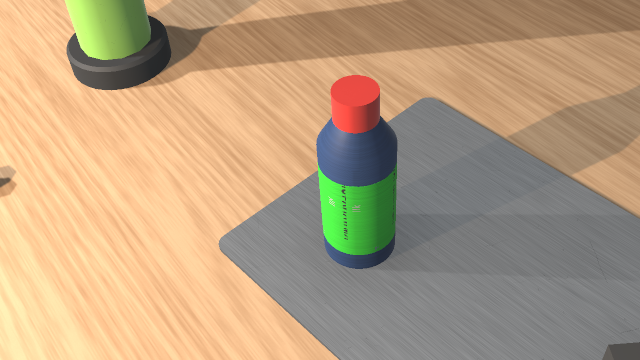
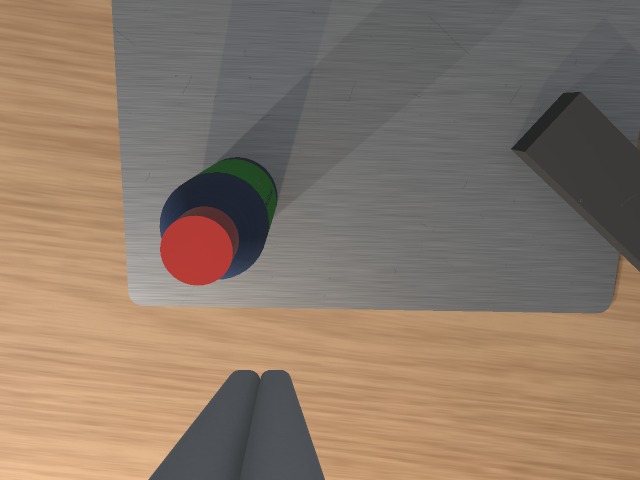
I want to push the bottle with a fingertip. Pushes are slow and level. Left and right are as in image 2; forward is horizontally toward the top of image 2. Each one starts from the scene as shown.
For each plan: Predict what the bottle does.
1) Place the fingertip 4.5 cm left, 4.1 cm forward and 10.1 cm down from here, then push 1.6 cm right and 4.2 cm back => It starts to tip over.
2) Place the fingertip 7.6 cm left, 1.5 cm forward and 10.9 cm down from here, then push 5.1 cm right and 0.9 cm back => It starts to tip over.
